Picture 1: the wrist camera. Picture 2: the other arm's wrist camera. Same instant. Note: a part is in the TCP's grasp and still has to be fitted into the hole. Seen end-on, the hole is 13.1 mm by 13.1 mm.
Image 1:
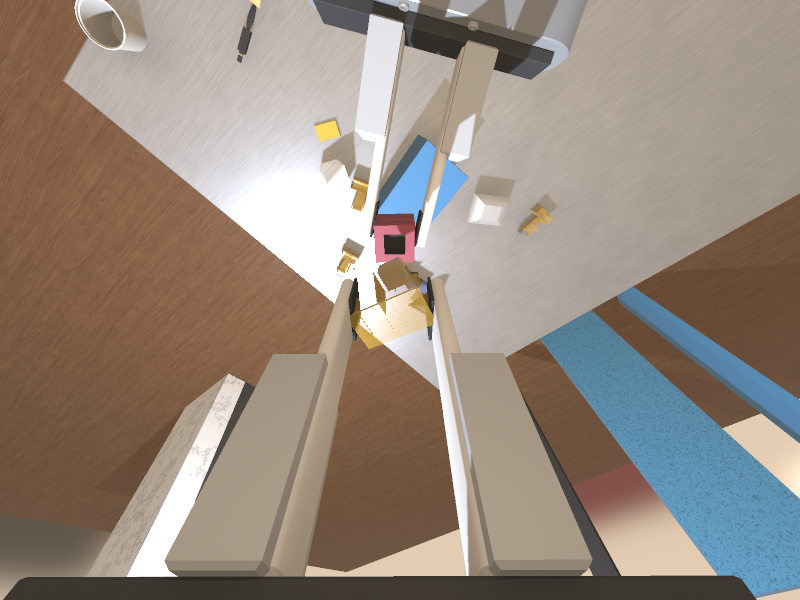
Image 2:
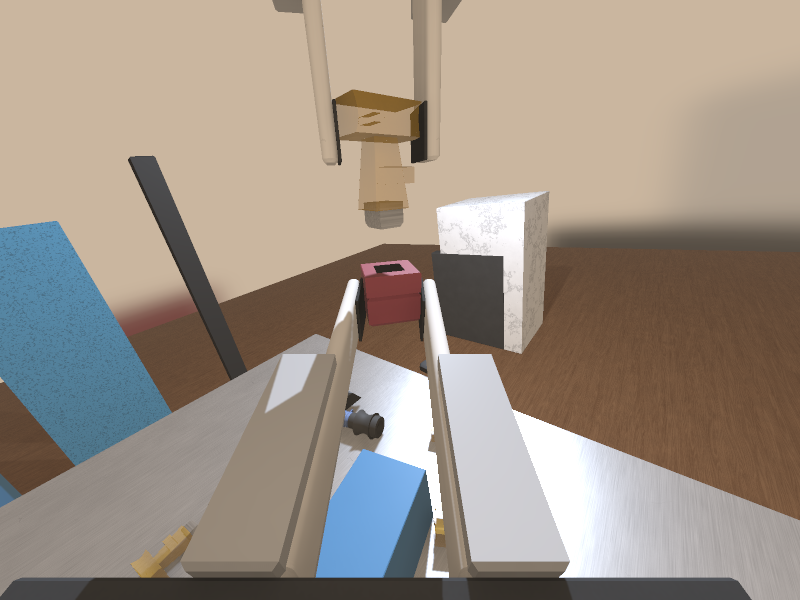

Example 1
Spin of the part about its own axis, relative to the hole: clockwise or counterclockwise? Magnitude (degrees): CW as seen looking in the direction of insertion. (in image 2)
26.2° counterclockwise
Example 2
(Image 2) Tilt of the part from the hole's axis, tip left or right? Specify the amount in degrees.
0.2° left
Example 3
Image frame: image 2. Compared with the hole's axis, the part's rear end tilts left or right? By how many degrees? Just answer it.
0.2° right
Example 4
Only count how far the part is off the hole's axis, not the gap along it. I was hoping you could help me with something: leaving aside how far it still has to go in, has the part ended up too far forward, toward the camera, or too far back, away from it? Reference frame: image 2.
back
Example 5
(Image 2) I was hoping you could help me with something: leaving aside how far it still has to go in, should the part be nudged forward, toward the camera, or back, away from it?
forward
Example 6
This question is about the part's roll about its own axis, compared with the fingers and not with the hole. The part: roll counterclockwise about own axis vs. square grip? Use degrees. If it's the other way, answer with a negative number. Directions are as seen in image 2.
26.2
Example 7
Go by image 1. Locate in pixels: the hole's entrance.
[394, 244]
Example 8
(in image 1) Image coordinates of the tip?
[393, 268]
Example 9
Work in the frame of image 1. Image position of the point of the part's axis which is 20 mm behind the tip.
[393, 286]
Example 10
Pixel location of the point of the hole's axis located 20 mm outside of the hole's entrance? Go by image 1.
[394, 258]
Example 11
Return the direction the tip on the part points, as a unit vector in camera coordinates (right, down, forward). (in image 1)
[0.00, -0.55, 0.83]
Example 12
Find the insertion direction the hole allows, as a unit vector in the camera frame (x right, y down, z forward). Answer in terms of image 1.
[0.00, -0.56, 0.83]
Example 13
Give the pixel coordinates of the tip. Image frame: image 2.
[384, 227]
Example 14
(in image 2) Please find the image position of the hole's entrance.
[388, 268]
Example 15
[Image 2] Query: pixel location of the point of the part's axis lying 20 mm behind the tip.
[381, 180]
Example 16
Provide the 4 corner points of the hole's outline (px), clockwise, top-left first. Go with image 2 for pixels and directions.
[373, 265], [399, 263], [405, 270], [376, 273]
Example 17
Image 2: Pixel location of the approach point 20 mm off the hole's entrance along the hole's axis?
[386, 224]
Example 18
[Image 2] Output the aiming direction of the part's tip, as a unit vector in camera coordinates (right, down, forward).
[0.04, 0.92, 0.38]
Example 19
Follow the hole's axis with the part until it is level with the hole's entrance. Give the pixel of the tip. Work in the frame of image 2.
[386, 264]
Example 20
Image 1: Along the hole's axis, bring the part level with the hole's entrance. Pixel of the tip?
[394, 255]
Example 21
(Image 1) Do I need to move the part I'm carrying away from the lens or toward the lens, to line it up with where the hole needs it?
I need to move it toward the lens.
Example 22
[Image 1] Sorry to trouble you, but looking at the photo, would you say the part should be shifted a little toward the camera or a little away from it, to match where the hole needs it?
toward
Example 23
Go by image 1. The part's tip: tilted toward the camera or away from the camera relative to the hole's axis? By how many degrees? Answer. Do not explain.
0.3° away
